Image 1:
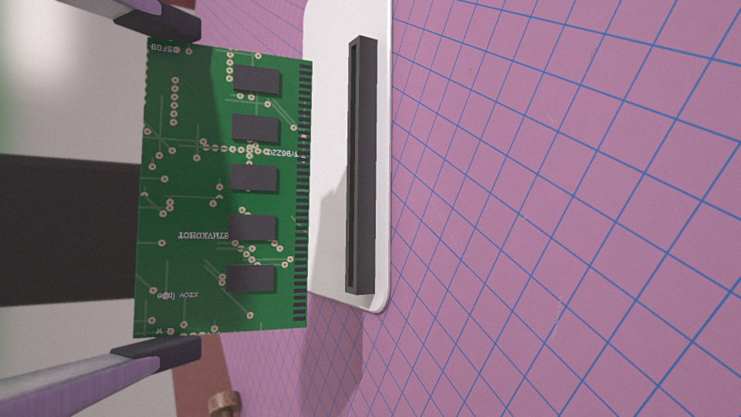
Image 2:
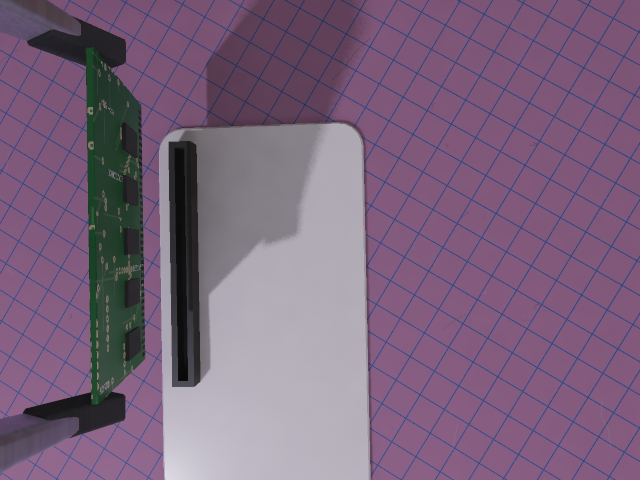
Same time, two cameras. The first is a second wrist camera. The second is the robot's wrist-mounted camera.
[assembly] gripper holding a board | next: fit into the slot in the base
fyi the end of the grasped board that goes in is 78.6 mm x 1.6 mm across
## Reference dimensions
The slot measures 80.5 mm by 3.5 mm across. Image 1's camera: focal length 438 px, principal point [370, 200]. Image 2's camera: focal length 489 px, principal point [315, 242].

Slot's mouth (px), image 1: [352, 164]
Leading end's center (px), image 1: [309, 191]
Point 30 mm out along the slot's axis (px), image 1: [263, 155]
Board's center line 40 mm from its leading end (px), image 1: [160, 185]
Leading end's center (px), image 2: [140, 231]
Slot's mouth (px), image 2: [181, 263]
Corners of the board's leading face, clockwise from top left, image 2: [136, 111], [141, 111], [145, 353], [140, 353]
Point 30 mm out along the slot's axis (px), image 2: [144, 267]
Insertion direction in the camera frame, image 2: [0.08, 0.01, 1.00]
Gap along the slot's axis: 17.8 mm
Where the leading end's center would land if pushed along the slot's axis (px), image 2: [162, 233]
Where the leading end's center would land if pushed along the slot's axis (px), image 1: [361, 194]

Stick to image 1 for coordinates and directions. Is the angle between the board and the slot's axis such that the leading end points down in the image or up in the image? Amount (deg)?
Up, 1°

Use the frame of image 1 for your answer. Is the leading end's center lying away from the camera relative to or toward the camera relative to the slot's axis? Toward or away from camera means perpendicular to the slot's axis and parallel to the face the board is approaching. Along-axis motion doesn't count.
Toward

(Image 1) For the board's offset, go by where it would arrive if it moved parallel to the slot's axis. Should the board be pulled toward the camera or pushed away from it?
pushed

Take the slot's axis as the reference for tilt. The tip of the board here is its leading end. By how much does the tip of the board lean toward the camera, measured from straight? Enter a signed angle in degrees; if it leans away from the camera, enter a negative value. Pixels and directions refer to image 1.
11°
